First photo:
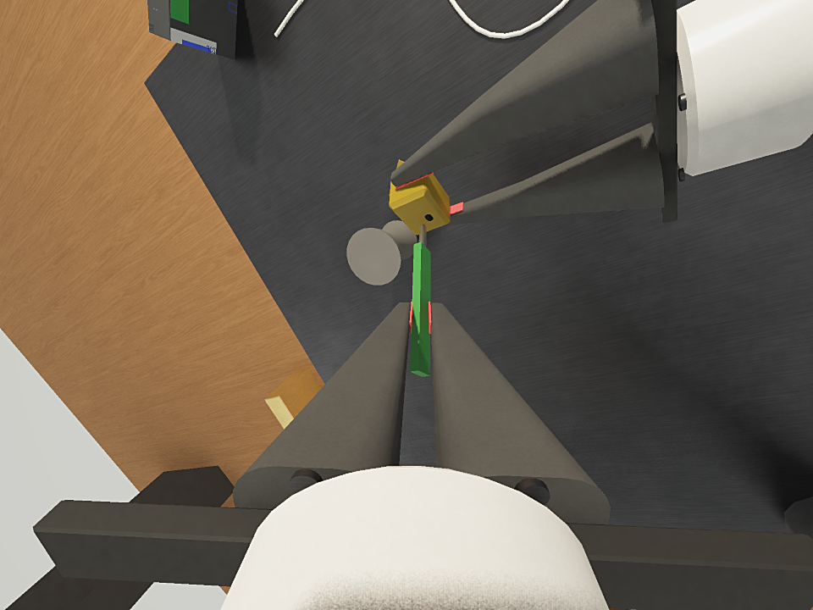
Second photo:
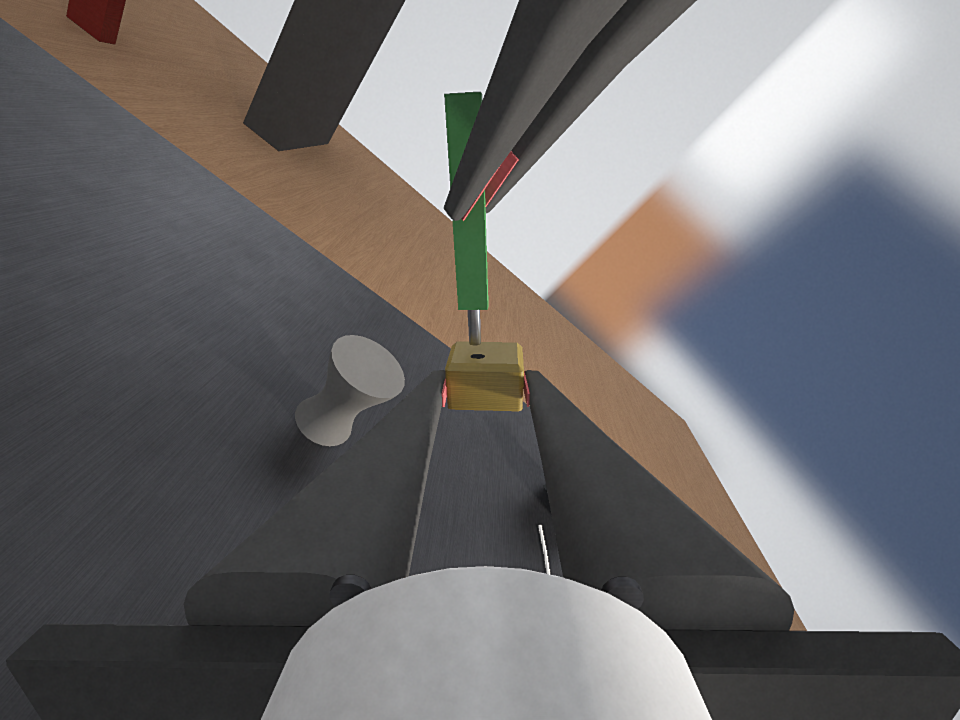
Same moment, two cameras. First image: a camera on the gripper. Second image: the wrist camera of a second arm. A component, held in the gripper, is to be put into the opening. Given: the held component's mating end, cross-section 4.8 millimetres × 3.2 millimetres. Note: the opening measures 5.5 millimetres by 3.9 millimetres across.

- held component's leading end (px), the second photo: [475, 343]
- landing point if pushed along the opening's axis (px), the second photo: [475, 351]
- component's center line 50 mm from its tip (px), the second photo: [468, 209]
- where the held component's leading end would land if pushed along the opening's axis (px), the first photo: [422, 221]
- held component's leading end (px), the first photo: [422, 226]

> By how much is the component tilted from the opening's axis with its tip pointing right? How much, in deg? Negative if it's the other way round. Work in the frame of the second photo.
1.4

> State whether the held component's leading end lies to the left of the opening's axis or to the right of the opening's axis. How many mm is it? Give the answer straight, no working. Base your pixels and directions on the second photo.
left, 0.9 mm

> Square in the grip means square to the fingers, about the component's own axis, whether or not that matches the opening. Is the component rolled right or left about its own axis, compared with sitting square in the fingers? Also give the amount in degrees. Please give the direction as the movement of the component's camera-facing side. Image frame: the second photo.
Unclear from this view: probably between 13.0 degrees right and 42.0 degrees right. A closer look or another angle would help.
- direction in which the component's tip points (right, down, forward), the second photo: [0.04, 0.90, 0.44]
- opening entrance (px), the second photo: [477, 356]

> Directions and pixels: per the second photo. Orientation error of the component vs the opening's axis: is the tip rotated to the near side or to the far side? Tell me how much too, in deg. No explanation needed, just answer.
near side, 1.4 degrees

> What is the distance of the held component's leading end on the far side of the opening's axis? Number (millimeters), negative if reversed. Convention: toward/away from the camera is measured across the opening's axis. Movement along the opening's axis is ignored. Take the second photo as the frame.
4.7

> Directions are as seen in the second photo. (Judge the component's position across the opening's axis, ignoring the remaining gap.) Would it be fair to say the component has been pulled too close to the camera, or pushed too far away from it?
pushed
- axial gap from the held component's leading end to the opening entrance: 3.3 mm

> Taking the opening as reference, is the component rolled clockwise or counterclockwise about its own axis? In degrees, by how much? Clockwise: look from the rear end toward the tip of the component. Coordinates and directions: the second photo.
Hard to tell from this view: probably between 8.0 degrees clockwise and 22.0 degrees counterclockwise. A closer look or another angle would help.
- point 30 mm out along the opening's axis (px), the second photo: [476, 281]
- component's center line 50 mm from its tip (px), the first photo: [421, 307]
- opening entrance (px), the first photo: [429, 217]
